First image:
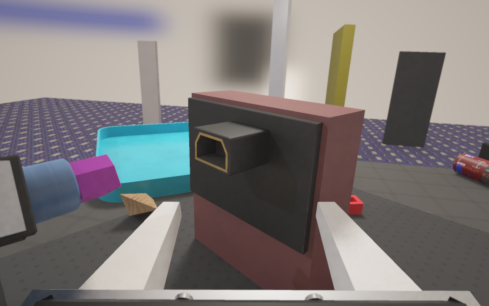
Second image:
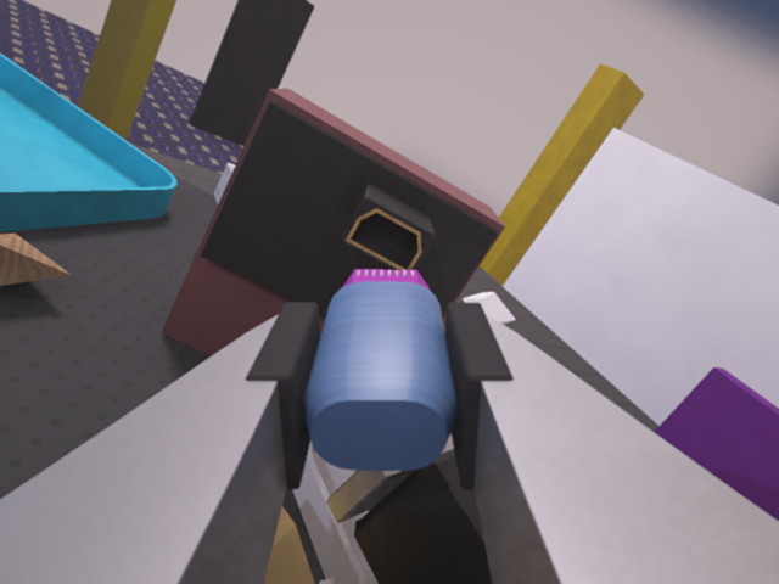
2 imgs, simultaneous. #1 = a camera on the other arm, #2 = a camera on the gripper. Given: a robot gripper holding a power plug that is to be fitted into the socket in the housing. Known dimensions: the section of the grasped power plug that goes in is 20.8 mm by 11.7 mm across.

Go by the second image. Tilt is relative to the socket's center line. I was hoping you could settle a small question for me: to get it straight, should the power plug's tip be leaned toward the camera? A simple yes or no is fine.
No
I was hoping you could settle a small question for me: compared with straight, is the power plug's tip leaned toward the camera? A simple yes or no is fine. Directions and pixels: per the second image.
Yes
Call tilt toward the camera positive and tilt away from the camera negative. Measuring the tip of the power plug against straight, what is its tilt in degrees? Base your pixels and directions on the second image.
+2°
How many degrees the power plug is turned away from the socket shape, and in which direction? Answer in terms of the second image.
30° counterclockwise
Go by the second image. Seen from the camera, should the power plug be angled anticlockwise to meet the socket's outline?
No
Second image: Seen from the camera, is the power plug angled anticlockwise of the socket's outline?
Yes
